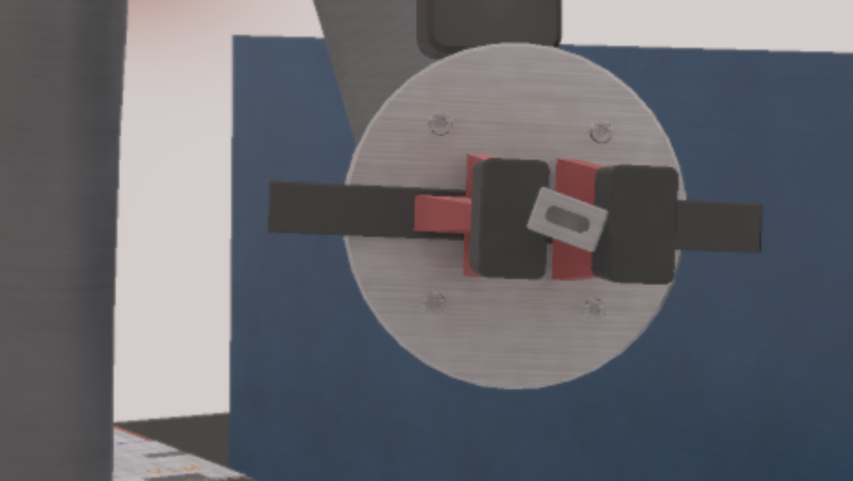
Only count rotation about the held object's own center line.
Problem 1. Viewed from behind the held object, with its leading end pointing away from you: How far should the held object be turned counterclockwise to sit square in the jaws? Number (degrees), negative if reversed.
-18

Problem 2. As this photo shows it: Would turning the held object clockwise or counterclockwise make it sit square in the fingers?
Counterclockwise
